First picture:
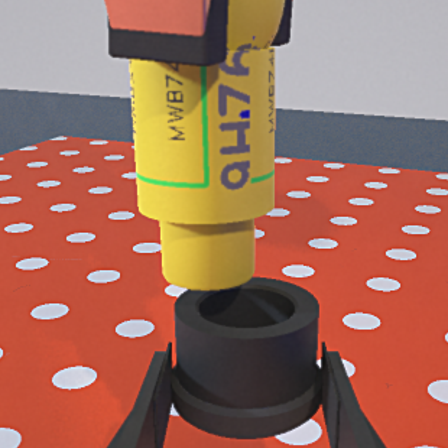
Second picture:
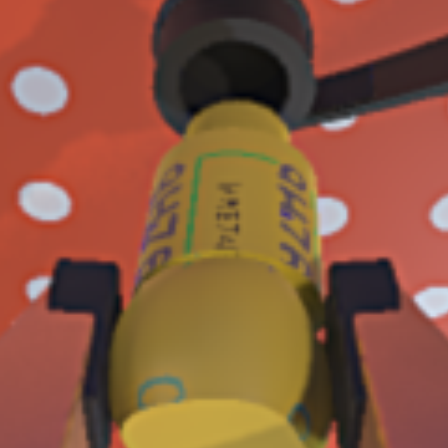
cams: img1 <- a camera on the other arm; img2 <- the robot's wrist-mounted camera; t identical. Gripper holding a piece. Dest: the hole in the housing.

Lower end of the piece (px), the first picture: (209,274)
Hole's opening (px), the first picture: (246,304)
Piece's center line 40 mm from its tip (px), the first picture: (203,86)
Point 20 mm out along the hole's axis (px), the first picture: (246,218)
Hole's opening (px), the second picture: (233,88)
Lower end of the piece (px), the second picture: (237,141)
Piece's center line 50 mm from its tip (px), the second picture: (227,327)
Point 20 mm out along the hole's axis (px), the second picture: (235,145)
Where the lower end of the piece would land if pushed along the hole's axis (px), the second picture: (237,123)
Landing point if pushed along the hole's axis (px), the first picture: (209,300)
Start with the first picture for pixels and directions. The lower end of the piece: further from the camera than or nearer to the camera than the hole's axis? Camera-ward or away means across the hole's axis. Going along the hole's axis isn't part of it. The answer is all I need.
Further
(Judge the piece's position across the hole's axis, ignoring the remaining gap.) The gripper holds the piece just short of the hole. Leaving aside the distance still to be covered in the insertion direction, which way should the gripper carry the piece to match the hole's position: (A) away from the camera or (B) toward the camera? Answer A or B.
B
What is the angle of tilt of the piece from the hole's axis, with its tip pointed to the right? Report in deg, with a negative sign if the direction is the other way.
0
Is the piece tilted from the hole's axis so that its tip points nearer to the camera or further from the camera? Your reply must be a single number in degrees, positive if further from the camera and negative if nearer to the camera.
-3
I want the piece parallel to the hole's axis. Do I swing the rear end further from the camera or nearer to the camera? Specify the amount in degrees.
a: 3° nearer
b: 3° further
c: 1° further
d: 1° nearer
a
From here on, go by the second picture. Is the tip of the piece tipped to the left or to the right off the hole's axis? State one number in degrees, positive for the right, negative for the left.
3
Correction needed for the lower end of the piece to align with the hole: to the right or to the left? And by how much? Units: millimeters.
Left, 0.5 mm
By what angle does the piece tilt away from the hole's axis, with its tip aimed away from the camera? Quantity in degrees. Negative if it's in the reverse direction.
-1
